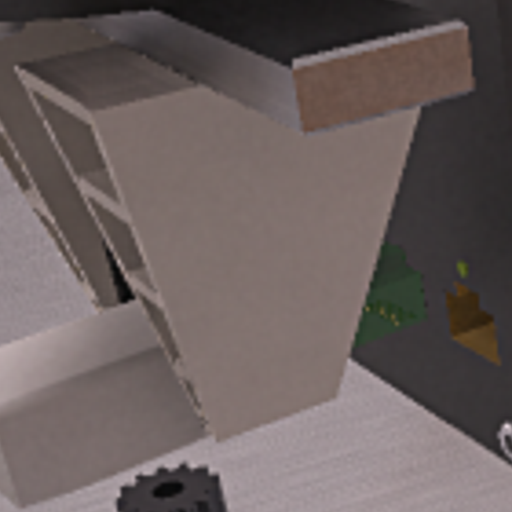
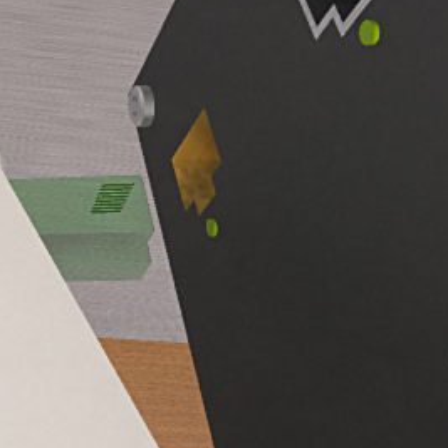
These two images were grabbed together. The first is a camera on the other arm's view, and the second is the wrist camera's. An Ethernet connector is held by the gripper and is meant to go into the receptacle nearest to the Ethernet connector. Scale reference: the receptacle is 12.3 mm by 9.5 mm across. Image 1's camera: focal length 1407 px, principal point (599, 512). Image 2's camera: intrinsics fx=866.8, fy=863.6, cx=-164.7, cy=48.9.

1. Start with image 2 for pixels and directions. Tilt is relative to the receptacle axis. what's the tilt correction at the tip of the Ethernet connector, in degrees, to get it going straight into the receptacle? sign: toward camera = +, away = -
-3°
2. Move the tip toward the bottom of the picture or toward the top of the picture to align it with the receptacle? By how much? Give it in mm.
7 mm up
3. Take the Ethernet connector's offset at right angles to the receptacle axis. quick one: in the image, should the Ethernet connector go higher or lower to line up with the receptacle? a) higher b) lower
a
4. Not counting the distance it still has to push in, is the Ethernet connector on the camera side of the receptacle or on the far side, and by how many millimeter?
On the camera side, 5 mm.
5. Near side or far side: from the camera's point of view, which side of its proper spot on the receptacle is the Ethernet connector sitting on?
Near side
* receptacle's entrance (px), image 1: (471, 327)
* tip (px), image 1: (399, 283)
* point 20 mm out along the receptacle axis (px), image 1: (343, 374)
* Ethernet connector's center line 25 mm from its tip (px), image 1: (230, 346)
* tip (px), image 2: (137, 224)
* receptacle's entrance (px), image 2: (194, 160)
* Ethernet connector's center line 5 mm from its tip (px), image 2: (92, 226)
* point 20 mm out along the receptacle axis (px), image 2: (27, 160)
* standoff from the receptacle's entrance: 9 mm
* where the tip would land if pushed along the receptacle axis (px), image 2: (218, 224)
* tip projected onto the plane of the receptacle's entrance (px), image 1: (458, 263)
